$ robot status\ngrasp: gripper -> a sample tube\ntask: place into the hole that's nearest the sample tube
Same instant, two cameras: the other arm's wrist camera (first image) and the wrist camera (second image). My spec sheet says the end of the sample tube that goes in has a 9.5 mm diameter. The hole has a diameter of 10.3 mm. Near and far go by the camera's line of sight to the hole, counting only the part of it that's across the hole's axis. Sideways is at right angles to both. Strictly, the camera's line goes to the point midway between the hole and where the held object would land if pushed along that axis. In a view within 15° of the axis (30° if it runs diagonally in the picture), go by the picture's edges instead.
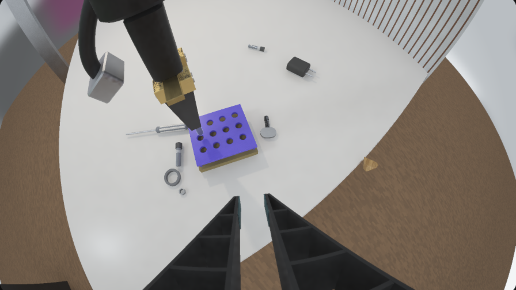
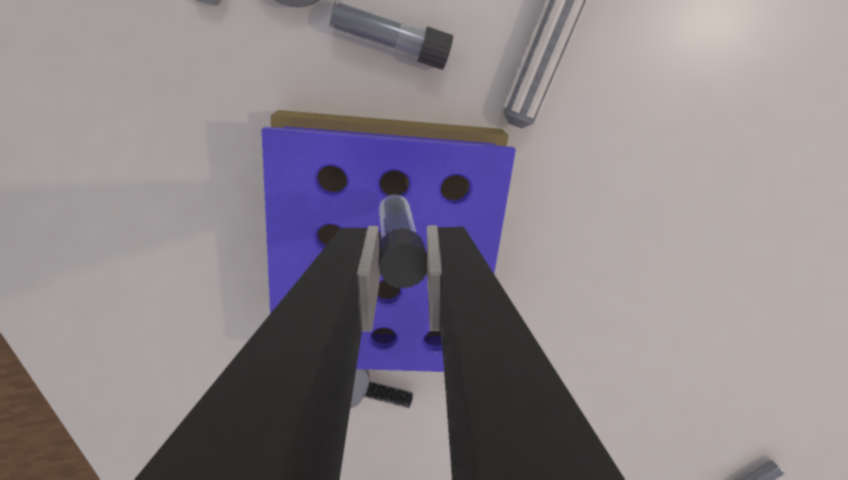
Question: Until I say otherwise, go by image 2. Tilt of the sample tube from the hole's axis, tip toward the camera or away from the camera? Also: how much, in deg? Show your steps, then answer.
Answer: If it were straight, the sample tube would be seen about 20° from end-on
It's seen about 20° from end-on
Its tail end leans 20 - 20 = 0°
So: 0°

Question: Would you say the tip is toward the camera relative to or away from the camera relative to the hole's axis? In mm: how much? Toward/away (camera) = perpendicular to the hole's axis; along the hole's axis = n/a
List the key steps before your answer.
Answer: Image 2: tip at (394, 208), hole at (394, 185)
Image 1: tip at (200, 133), hole at (200, 137)
Let g be the gap along the axis, d the offset away from image 2's camera, and s the offset to the right in image 2
s ≈ 0.0 mm
In image 2 it looks 6.9 mm out along the axis: 0.3 g + 0.95 d = 6.9
In image 1 it looks 5.0 mm out along the axis: 0.51 g - 0.14 d + 0.85 s = 5.0
Solving: g = 10.9 mm, d = 3.8 mm
So: away, 3.8 mm
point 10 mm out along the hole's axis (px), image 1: (198, 134)
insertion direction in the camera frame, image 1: [-0.03, 0.41, 0.91]
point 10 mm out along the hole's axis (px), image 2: (394, 195)
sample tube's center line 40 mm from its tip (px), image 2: (404, 266)
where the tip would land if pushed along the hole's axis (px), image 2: (394, 196)
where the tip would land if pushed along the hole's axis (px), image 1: (202, 136)
